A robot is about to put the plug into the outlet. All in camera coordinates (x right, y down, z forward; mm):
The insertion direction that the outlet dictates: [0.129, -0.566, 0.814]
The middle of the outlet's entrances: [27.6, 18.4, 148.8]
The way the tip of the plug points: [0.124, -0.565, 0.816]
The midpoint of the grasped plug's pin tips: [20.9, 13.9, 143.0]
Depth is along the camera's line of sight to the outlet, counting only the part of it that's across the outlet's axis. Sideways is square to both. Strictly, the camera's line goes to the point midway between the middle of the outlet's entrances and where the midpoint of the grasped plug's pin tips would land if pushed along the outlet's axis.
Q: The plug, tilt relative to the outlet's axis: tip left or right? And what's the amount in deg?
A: 0 degrees
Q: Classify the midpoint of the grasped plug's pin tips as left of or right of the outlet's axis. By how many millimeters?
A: 6 mm left
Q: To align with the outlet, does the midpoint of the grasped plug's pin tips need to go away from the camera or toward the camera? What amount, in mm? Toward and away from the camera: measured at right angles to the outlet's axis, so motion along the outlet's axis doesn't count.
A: 8 mm away
